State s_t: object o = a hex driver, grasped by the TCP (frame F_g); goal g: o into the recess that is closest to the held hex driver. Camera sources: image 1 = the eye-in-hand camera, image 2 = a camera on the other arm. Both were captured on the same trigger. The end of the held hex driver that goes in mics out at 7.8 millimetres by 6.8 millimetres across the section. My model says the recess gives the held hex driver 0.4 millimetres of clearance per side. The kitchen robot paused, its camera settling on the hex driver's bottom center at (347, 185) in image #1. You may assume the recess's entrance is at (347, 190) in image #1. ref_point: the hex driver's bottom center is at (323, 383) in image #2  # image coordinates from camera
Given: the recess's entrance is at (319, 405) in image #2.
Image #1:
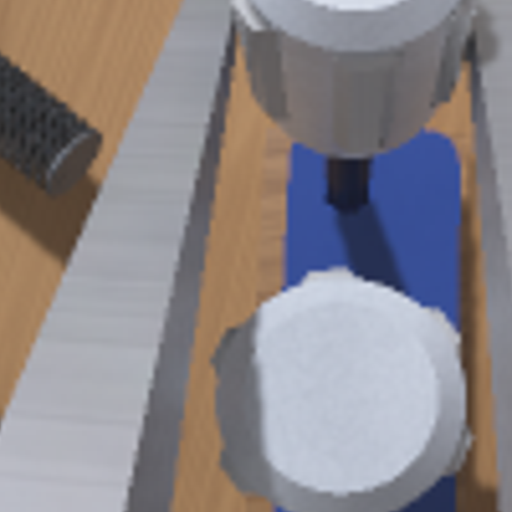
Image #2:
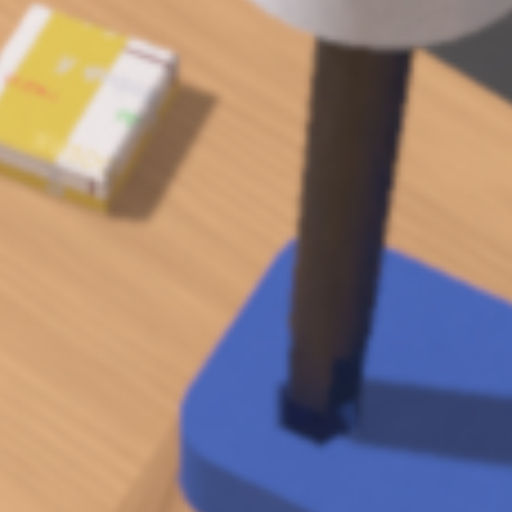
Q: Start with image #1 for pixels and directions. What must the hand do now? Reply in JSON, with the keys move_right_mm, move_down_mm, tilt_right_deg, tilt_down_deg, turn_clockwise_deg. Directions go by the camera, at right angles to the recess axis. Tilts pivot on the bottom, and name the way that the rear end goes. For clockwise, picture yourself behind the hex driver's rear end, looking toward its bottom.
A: {"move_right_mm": 0.0, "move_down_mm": -0.1, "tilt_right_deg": 0, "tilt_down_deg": 0, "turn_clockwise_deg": 0}
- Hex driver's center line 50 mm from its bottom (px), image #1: (350, 93)
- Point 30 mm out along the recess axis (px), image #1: (349, 142)
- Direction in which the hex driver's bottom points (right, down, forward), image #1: [-0.01, 0.41, 0.91]
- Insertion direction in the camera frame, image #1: [-0.01, 0.42, 0.91]
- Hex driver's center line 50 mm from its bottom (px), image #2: (367, 20)
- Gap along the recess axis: 3.9 mm
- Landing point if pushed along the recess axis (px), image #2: (320, 405)
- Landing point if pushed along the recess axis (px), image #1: (347, 191)
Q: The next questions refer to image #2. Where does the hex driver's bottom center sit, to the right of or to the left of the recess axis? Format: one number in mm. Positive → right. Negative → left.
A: 0.1
